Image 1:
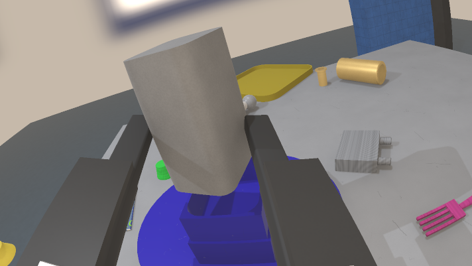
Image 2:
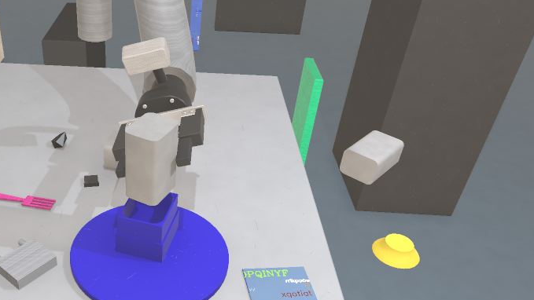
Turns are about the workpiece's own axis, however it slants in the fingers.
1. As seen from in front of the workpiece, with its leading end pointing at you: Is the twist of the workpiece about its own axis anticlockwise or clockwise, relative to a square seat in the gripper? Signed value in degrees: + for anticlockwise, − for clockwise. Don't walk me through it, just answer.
26

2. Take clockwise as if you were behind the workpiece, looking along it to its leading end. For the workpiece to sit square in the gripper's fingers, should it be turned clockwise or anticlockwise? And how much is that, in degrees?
anticlockwise, 26°

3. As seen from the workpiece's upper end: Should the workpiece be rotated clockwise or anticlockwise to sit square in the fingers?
anticlockwise

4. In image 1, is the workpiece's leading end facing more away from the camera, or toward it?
away

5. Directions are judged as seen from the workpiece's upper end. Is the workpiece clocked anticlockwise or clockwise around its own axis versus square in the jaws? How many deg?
clockwise, 26°
